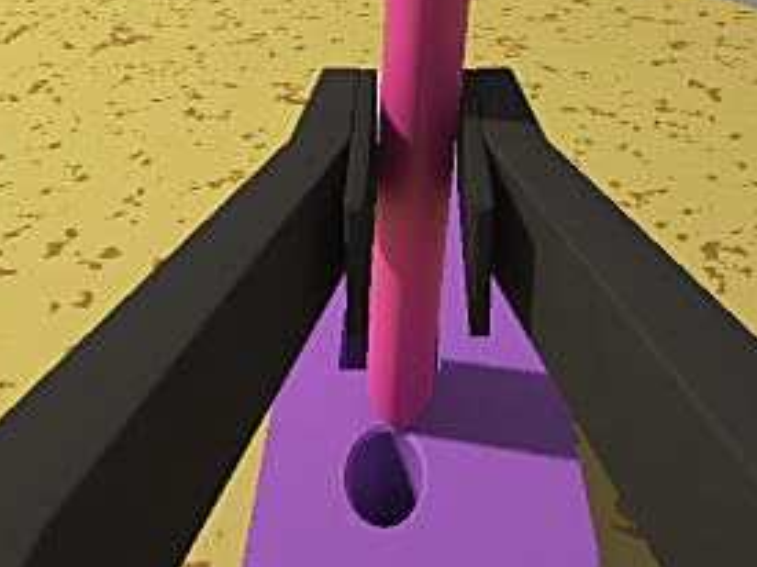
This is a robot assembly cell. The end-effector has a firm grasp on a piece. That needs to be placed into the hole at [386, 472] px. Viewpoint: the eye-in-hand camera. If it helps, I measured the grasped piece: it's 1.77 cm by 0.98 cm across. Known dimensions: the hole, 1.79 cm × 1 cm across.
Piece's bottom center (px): (399, 377)
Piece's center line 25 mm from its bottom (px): (408, 254)
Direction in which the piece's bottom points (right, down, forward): [-0.06, 0.83, 0.56]
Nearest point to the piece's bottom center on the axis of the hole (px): (385, 457)
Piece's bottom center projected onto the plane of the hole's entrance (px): (399, 392)
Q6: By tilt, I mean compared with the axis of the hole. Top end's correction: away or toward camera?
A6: away
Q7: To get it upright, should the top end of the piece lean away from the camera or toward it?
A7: away
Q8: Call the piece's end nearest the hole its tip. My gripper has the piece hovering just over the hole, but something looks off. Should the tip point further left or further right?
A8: Further right.
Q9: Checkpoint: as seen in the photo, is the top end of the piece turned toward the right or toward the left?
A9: right
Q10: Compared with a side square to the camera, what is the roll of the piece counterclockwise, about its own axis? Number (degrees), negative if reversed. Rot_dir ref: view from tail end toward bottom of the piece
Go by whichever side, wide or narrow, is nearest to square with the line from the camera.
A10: 2
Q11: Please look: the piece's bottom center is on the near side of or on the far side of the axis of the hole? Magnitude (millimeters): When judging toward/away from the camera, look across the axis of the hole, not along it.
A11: 16.5 mm to the far side
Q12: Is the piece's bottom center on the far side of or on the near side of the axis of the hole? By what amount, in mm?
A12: 16.5 mm to the far side
